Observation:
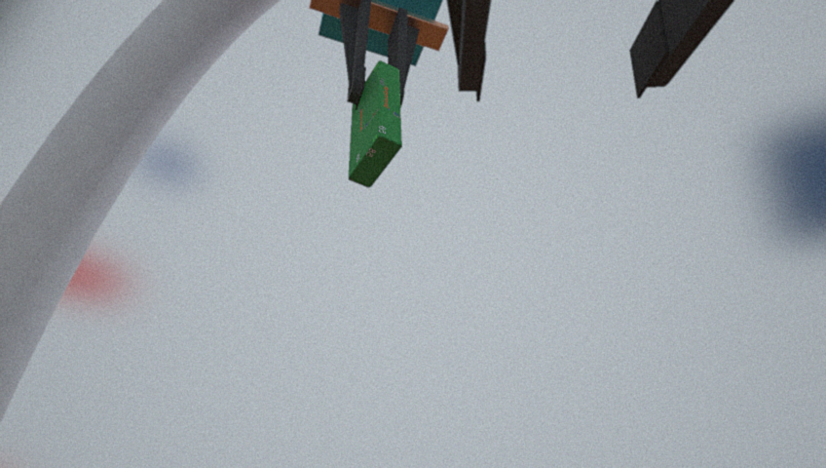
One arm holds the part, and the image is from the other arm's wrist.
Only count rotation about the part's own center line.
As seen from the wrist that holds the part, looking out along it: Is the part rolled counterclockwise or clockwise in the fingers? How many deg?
Counterclockwise, 12°
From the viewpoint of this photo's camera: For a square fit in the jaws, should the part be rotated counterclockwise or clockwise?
Counterclockwise
